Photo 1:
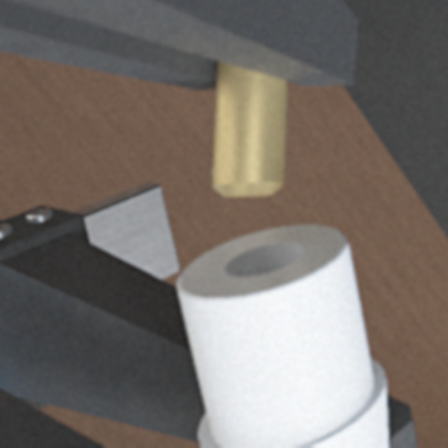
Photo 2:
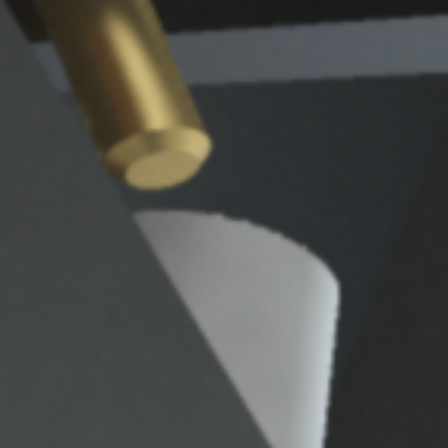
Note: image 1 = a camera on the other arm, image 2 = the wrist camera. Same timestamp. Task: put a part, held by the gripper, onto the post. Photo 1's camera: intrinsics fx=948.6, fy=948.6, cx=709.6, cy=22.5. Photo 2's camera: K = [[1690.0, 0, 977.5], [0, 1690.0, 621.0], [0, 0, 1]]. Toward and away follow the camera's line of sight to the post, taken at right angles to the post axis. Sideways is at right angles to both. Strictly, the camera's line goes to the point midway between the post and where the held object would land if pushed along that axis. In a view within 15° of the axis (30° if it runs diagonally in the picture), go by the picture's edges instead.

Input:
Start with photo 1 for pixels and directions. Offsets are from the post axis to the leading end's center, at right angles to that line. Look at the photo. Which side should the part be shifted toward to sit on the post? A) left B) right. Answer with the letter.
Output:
A
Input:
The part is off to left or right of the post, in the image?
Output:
Right
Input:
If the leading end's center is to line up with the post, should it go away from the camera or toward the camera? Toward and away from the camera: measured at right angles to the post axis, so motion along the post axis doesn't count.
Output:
away
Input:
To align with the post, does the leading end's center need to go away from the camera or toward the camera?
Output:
away
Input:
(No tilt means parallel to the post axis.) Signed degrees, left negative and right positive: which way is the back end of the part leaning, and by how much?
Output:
+11.8°
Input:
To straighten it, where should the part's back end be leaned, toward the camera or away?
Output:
It should be leaned toward the camera.
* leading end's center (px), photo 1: (264, 258)
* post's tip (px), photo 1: (248, 195)
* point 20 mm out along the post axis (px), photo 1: (242, 347)
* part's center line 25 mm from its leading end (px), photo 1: (299, 421)
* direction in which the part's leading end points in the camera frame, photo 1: [-0.08, -0.97, -0.24]
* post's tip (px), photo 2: (163, 169)
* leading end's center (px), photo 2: (213, 272)
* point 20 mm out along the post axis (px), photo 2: (248, 373)
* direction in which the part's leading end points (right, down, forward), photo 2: [-0.02, -0.95, 0.31]
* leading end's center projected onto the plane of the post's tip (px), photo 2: (177, 186)
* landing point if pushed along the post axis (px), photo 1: (266, 193)
